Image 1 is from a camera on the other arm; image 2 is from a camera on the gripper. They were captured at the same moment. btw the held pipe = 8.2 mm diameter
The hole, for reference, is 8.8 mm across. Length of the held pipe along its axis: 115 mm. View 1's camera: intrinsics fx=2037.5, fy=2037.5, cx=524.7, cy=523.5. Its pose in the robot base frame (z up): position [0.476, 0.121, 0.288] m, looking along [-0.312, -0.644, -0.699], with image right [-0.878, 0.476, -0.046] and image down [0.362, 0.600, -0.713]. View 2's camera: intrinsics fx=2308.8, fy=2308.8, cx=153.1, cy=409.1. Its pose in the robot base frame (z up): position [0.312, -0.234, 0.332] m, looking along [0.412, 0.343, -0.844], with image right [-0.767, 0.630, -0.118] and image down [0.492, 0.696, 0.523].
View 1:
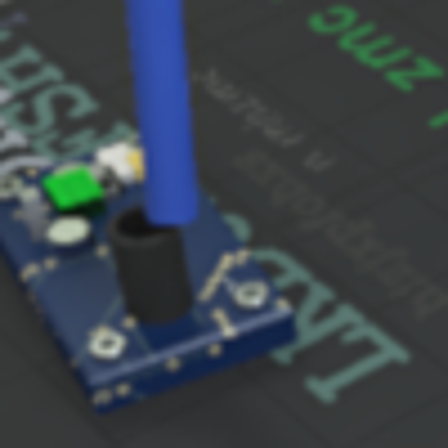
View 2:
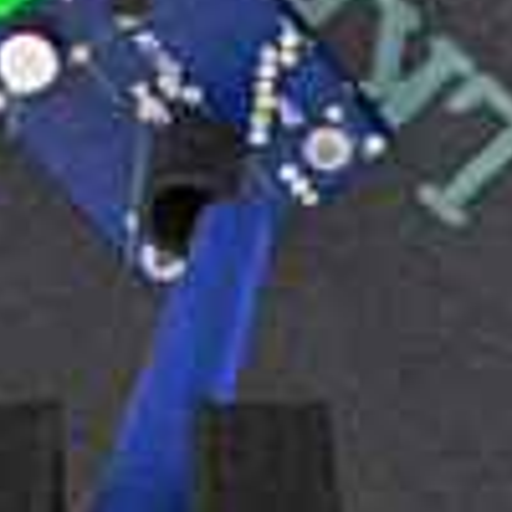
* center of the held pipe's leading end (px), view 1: [172, 215]
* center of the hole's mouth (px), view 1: [142, 222]
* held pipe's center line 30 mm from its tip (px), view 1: [156, 35]
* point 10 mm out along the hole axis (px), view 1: [131, 172]
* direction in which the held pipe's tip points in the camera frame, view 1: [-0.01, 0.85, 0.52]
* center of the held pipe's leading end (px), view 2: [233, 231]
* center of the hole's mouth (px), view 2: [185, 217]
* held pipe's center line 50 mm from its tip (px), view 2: [194, 356]
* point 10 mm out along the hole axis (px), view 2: [176, 257]
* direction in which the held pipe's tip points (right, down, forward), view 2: [0.11, -0.31, 0.94]
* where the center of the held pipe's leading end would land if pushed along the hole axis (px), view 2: [234, 222]
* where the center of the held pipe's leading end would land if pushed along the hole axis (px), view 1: [174, 226]

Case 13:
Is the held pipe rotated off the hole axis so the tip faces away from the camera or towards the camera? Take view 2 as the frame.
away

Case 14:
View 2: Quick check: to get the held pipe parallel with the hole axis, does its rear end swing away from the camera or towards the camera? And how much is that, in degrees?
away, 13 degrees

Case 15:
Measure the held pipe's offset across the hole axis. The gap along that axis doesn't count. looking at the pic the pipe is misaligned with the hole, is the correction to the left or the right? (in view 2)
to the left

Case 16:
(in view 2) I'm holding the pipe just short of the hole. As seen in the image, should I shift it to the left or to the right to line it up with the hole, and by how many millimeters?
To the left, 5.7 mm

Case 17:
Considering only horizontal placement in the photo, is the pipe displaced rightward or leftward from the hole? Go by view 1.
It's displaced rightward.

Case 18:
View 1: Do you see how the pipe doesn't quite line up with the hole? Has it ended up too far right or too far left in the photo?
It's ended up too far right.
